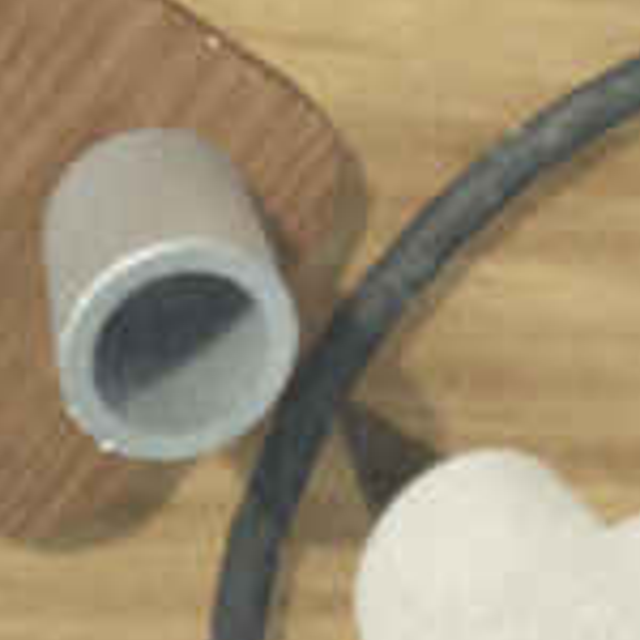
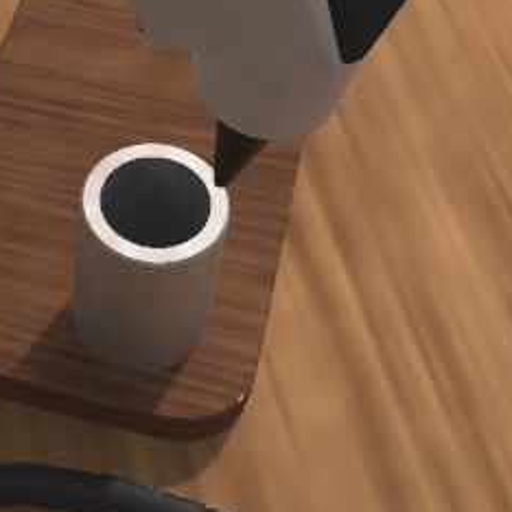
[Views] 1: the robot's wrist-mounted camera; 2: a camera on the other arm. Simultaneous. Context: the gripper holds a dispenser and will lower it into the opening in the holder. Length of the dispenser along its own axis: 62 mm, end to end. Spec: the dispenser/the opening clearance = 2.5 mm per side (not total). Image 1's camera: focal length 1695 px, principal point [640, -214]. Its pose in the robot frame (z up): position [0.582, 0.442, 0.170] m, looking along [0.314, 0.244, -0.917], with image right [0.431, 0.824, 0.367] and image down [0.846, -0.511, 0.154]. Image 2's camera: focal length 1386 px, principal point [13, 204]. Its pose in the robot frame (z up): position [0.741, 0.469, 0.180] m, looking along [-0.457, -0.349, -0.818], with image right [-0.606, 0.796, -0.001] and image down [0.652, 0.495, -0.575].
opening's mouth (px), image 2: [155, 201]
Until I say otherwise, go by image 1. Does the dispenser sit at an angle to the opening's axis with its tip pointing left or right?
left
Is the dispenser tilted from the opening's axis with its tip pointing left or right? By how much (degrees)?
9 degrees left
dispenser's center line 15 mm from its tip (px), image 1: [420, 504]
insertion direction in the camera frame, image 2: [0.00, 0.57, 0.82]
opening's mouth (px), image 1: [181, 353]
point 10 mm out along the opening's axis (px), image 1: [197, 412]
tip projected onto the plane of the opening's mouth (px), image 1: [303, 313]
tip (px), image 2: [221, 181]
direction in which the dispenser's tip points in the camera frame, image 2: [-0.07, 0.46, 0.89]
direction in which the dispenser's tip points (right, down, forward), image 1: [-0.51, -0.14, 0.85]
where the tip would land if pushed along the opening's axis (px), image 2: [205, 256]
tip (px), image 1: [342, 405]
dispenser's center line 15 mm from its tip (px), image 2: [249, 114]
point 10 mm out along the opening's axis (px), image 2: [162, 154]
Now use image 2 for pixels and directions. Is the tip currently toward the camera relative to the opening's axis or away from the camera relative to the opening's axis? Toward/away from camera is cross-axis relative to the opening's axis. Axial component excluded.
toward
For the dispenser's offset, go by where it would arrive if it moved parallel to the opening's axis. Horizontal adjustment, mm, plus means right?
-7.4 mm
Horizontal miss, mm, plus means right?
7.4 mm
